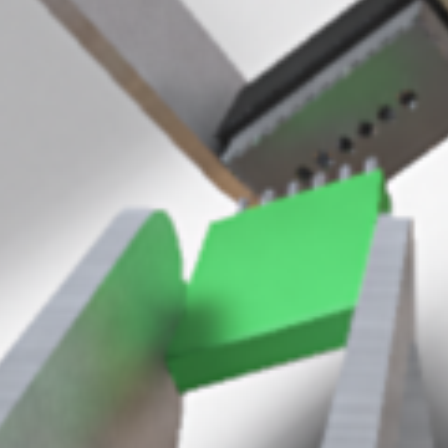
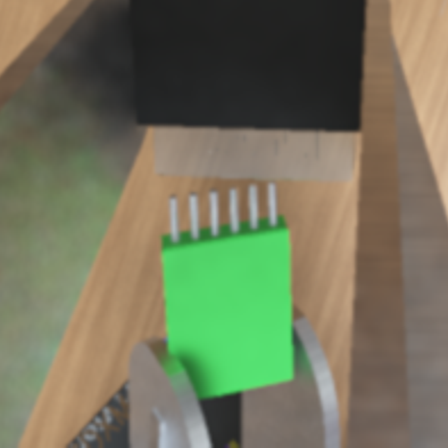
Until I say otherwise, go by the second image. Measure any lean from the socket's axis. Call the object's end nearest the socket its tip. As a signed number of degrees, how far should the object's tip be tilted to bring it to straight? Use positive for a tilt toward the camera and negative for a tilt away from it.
-3.5°
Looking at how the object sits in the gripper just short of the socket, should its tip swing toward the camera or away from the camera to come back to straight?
Its tip should swing 3.5° away from the camera.
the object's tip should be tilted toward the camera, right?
no
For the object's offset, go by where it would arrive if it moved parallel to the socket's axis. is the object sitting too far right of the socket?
no
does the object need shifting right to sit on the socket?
yes
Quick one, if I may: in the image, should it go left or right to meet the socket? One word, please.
right
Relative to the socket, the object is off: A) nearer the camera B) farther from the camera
B
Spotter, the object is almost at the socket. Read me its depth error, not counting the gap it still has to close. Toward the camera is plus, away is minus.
-0.9 mm
